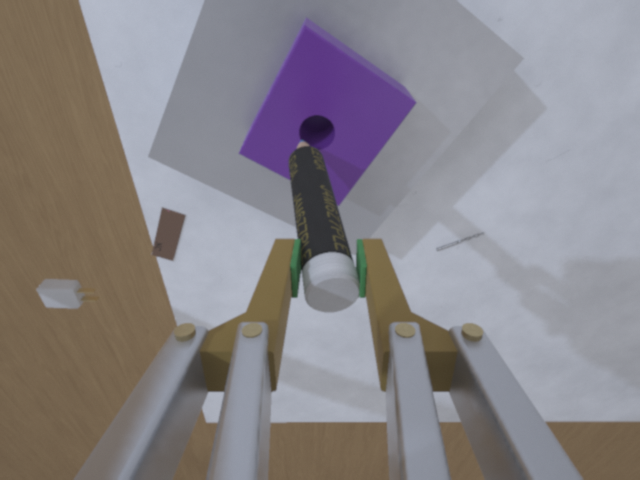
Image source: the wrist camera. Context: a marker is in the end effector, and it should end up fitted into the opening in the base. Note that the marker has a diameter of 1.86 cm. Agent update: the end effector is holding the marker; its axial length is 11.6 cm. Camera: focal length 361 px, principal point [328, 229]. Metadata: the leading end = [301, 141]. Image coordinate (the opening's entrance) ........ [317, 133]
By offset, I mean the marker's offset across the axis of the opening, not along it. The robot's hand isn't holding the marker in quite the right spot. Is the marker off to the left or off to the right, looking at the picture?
It's off to the left.
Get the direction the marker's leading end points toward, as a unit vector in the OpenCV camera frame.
[-0.15, -0.62, 0.77]
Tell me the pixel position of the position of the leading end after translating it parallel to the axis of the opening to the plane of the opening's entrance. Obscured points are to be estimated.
[302, 137]
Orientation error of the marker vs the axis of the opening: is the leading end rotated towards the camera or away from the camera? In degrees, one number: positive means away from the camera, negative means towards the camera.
-2
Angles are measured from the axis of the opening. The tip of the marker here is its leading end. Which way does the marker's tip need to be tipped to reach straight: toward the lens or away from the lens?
Away from the lens, by 2°.
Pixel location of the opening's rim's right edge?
[335, 134]
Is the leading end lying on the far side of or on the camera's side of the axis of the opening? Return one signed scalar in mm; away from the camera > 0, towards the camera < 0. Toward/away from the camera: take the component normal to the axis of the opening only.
3.3
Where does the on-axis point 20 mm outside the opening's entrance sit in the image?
[317, 146]
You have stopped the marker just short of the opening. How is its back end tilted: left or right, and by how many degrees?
Right, 7°
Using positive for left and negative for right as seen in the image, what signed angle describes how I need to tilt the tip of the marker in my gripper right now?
-7°
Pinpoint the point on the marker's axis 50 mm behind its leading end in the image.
[311, 187]
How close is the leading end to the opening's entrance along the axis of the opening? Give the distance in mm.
5.8 mm
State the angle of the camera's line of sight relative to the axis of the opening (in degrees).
21 degrees
